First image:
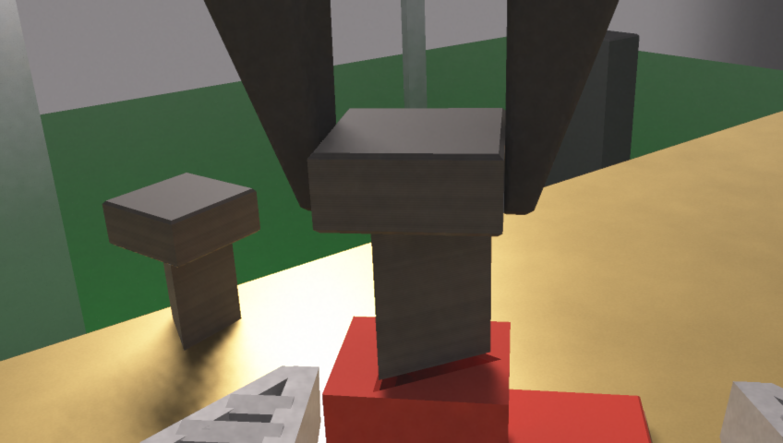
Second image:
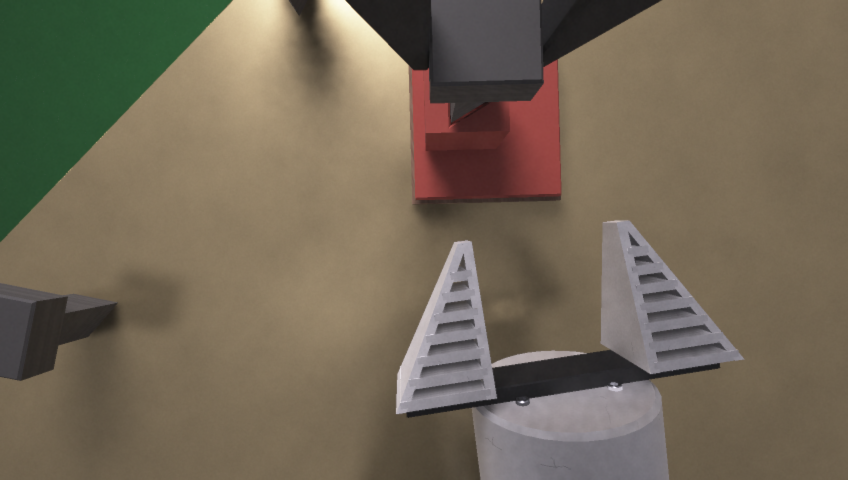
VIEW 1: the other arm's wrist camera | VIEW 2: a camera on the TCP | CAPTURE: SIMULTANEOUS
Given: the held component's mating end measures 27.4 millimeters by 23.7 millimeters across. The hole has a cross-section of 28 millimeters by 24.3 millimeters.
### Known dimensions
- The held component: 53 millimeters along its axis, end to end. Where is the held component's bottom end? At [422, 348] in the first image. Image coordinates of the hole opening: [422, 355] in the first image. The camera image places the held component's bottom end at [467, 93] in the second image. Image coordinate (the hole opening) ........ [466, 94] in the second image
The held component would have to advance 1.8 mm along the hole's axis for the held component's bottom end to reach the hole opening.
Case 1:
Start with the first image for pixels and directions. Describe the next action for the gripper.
It's lined up and straight, so push it straight in.
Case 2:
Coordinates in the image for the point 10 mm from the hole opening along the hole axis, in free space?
[421, 317]
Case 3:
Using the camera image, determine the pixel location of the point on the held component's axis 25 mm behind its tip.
[419, 250]
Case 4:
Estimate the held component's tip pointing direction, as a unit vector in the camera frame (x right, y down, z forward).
[0.04, 0.93, 0.37]
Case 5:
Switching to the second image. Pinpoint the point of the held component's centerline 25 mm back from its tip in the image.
[474, 67]
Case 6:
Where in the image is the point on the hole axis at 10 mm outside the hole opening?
[469, 85]
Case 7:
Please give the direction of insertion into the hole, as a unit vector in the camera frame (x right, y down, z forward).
[0.00, 0.00, 1.00]
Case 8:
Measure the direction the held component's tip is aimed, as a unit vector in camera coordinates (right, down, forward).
[0.00, 0.00, 1.00]
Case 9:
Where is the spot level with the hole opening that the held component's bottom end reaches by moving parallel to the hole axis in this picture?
[466, 94]
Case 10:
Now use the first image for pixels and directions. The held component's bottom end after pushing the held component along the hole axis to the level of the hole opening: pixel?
[422, 355]
